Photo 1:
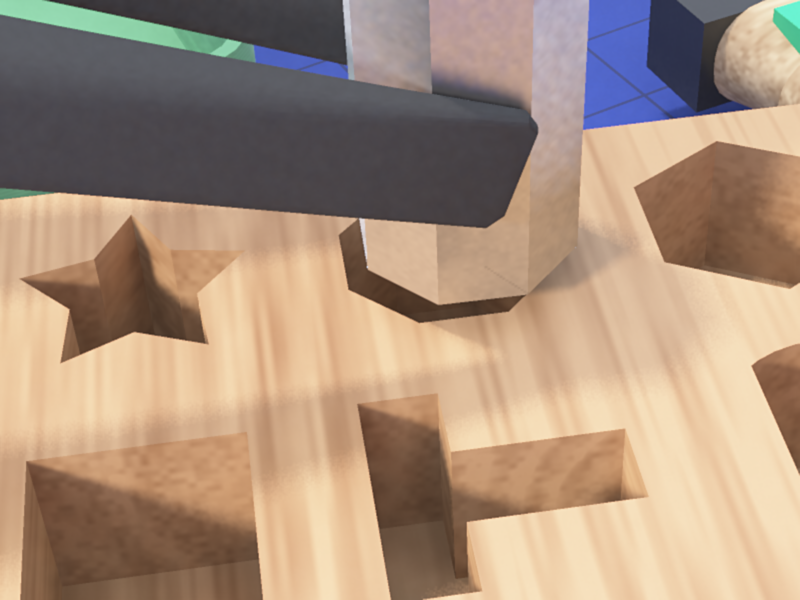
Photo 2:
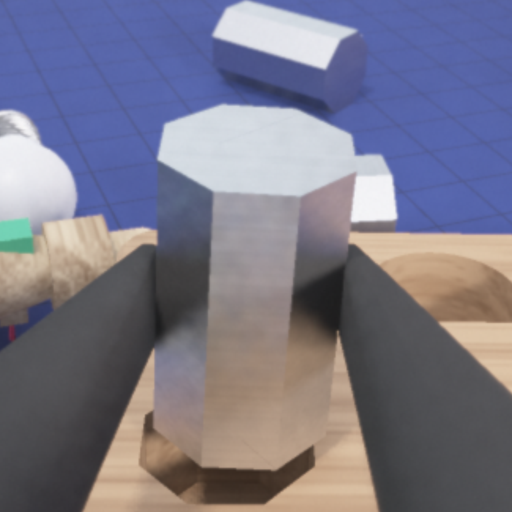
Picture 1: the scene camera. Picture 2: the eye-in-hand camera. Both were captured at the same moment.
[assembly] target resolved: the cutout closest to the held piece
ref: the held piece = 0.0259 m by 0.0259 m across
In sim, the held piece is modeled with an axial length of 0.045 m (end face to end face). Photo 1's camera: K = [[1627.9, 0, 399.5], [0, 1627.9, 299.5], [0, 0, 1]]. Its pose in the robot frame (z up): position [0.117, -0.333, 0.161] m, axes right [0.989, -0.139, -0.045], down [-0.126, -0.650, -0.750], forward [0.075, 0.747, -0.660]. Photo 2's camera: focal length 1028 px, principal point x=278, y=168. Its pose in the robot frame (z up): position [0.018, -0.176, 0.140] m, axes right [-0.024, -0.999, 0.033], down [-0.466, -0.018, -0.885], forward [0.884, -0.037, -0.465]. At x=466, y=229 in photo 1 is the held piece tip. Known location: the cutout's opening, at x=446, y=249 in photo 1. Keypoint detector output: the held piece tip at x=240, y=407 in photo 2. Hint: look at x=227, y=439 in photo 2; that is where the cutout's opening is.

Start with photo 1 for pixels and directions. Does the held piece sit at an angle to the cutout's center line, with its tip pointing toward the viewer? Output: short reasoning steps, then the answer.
If it were straight, the held piece would be seen about 51° from end-on
It's seen about 49° from end-on
Its top leans 51 - 49 = 2° toward the viewer, so its tip points away from the viewer
Final answer: no
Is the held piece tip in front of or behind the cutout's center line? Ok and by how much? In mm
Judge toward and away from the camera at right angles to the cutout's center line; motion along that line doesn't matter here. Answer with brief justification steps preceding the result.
Photo 1: tip at x=466, y=229, cutout at x=446, y=249
Photo 2: tip at x=240, y=407, cutout at x=227, y=439
Let g be the gap along the axis, d the offset away from photo 1's camera, and s the offset to the right in photo 1
s ≈ 2.5 mm
In photo 1 it looks 2.4 mm out along the axis: 0.77 g + 0.64 d - 0.01 s = 2.4
In photo 2 it looks 1.9 mm across the axis (right is positive): -0.99 d + 0.16 s = 1.9
Solving: g = 4.4 mm, d = -1.5 mm
Final answer: in front, 1.5 mm
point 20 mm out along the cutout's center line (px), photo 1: x=442, y=119
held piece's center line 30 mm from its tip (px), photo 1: x=463, y=26
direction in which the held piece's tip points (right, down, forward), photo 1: [0.04, 0.73, 0.69]
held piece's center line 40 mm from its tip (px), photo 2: x=256, y=180
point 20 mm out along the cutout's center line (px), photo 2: x=229, y=335
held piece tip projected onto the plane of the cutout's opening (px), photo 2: x=240, y=429
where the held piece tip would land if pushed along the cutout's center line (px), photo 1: x=466, y=256
